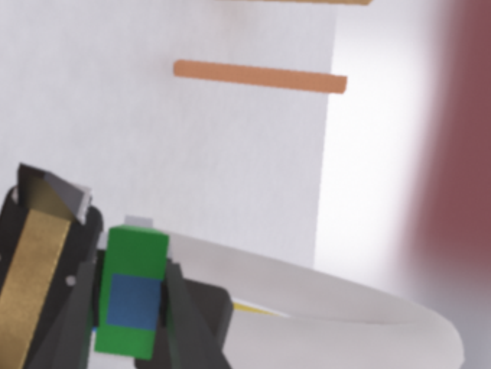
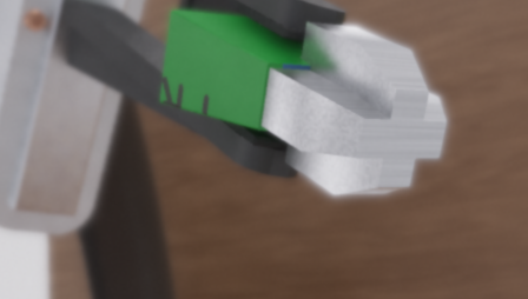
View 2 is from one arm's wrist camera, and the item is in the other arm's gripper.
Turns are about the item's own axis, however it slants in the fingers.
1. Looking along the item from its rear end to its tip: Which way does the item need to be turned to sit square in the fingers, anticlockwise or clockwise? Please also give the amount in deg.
7 degrees anticlockwise
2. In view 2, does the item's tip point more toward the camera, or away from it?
Toward
